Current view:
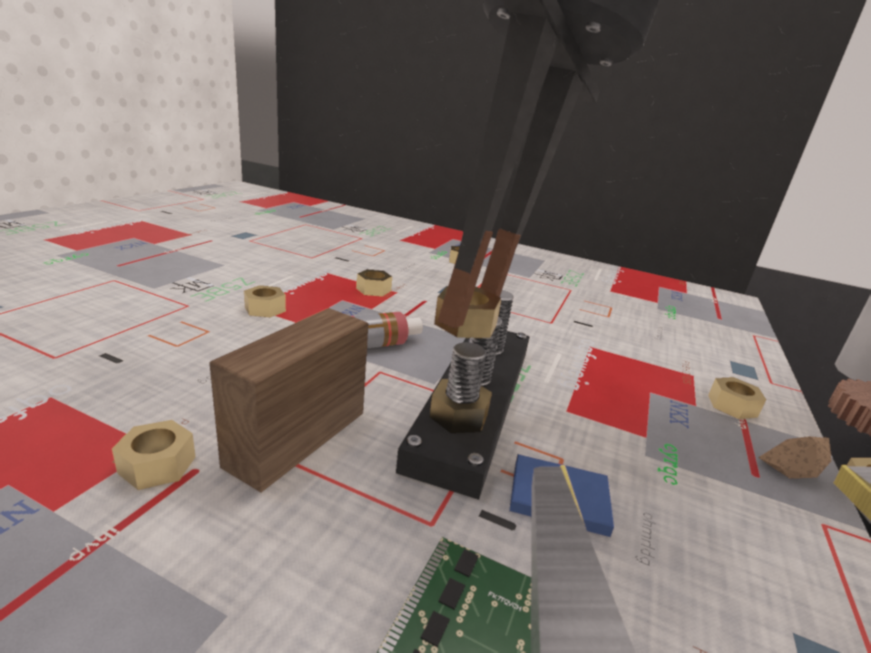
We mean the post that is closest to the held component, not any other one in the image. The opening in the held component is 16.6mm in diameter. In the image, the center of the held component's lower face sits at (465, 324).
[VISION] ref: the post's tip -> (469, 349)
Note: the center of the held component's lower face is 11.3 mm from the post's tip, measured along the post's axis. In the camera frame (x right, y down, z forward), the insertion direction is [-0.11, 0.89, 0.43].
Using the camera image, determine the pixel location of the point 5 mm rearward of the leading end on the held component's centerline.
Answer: (467, 314)

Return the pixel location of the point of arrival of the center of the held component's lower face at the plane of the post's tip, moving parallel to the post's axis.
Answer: (462, 346)

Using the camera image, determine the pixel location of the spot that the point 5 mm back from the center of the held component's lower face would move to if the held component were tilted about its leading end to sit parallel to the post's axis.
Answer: (467, 314)

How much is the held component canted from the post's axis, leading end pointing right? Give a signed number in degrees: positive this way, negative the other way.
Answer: 0

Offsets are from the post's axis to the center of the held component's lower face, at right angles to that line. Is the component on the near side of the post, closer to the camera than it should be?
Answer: No

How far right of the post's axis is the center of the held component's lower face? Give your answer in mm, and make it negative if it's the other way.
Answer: -3.6
